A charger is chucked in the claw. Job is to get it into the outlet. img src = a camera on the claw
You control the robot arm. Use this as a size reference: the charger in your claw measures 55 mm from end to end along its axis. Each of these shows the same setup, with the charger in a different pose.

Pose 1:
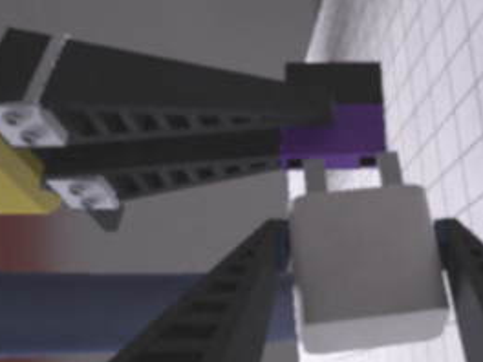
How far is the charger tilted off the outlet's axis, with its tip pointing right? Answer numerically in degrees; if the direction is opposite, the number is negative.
-5
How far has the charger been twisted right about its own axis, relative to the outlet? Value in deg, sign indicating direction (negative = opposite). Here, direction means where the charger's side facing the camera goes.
0
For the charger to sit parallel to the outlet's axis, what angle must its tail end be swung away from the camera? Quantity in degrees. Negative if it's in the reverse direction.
-1
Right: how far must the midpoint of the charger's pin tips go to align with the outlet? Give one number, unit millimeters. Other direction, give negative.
-4.6
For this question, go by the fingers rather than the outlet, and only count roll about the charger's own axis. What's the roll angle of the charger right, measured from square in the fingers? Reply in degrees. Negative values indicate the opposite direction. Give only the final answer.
0
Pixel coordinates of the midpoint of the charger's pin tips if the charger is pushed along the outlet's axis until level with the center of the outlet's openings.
[350, 152]

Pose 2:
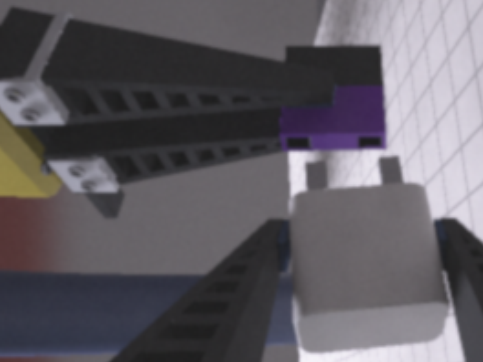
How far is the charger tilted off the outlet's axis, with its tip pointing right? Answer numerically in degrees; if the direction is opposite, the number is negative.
-4
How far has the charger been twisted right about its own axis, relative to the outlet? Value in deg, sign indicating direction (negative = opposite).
1
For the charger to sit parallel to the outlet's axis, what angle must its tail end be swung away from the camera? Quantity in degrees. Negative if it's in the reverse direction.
3
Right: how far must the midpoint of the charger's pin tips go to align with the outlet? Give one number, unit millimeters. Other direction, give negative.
-5.3
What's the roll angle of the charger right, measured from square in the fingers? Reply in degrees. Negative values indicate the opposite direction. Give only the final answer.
0
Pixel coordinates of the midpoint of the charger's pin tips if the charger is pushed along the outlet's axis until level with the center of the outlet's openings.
[351, 142]

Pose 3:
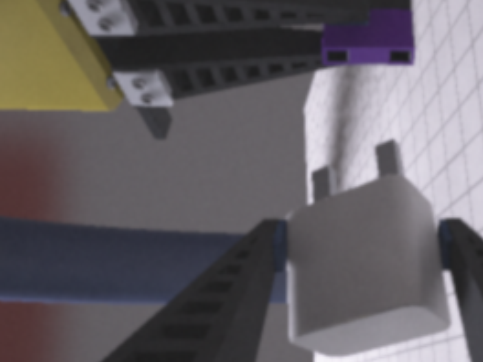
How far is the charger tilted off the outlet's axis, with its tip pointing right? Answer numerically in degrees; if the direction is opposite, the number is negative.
-5
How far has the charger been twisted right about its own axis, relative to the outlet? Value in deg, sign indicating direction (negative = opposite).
-29
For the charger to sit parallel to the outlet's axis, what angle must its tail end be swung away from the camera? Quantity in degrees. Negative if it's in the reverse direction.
-2
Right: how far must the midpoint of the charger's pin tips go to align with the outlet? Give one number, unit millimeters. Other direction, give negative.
4.8
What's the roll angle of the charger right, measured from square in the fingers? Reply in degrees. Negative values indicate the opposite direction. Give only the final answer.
-29
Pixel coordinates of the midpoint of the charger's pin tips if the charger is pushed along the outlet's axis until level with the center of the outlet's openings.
[354, 44]

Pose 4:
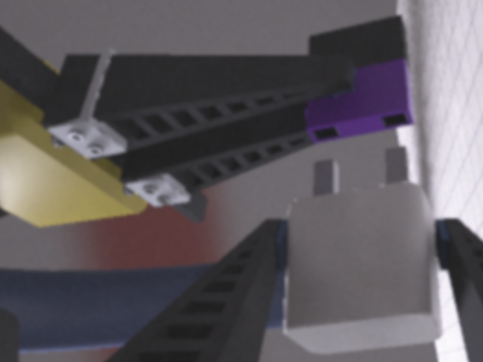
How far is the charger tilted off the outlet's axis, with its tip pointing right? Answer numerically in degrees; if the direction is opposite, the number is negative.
0
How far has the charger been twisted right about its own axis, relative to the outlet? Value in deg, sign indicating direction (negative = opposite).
0
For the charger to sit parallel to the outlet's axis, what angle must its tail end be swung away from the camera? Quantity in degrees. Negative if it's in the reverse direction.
0
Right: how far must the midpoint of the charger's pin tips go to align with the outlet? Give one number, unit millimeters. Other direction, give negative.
0.0
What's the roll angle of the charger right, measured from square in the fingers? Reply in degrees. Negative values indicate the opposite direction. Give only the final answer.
-16
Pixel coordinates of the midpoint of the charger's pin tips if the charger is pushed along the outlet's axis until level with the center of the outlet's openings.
[360, 127]

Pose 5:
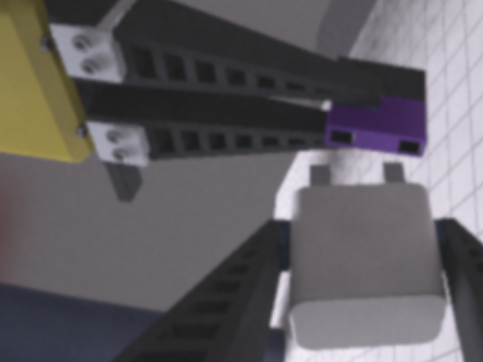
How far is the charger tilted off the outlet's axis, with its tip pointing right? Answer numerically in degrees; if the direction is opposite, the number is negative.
-7
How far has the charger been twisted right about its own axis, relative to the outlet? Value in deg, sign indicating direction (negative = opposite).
-7
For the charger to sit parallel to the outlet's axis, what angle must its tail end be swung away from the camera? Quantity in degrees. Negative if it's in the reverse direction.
-1
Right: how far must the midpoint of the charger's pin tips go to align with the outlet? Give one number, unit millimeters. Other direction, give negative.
5.6
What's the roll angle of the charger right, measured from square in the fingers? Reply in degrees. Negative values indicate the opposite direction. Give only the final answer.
1
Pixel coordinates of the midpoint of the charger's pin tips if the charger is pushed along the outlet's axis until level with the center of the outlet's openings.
[358, 139]
